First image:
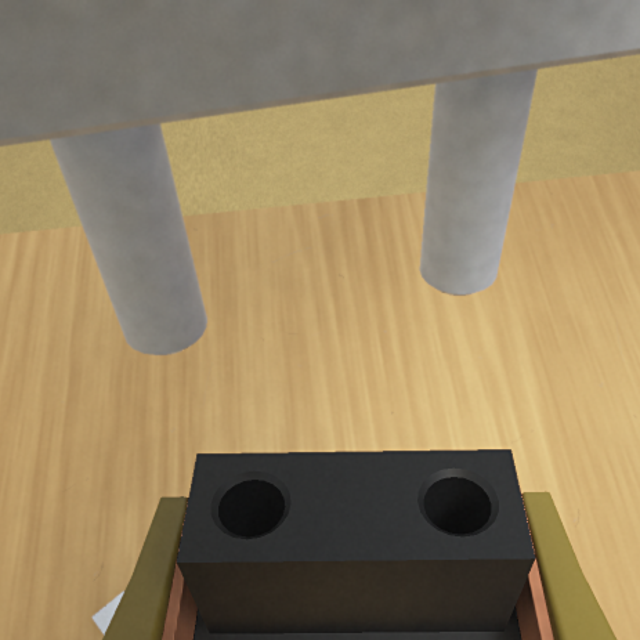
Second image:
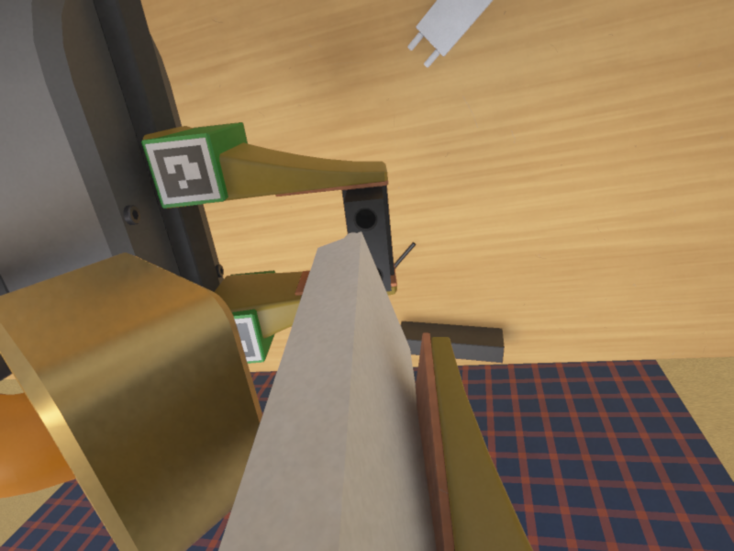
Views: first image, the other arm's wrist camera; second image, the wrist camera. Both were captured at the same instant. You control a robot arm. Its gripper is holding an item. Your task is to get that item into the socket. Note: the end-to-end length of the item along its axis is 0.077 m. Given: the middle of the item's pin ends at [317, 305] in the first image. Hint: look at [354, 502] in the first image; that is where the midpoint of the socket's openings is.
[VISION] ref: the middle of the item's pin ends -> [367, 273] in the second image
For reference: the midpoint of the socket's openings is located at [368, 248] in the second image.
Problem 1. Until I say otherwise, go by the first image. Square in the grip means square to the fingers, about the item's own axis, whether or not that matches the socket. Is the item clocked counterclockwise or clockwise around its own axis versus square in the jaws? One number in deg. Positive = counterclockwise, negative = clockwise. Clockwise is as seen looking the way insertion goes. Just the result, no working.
20.4

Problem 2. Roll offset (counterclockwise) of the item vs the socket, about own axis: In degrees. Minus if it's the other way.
15.3
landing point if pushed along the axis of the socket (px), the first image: [331, 503]
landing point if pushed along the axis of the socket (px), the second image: [367, 242]
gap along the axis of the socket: 20.2 mm
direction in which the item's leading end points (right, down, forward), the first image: [0.03, 0.65, 0.76]
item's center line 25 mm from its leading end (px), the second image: [365, 333]
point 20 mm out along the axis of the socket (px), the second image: [368, 280]
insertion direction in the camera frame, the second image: [0.01, -0.42, 0.91]
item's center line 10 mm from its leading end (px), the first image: [306, 126]
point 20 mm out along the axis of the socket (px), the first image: [351, 307]
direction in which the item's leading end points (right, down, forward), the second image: [0.01, -0.42, 0.91]

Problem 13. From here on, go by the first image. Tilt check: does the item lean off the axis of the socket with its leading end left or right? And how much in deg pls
0.0 degrees

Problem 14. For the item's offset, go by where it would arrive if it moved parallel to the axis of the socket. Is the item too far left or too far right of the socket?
left

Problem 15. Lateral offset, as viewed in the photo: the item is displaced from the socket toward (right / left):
Left

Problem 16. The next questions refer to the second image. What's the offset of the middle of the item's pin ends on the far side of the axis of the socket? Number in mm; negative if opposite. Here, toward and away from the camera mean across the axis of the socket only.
-1.8

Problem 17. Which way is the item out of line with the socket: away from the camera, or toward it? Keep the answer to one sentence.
It is out of line toward the camera.

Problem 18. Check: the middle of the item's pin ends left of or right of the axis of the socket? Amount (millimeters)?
0.3 mm left
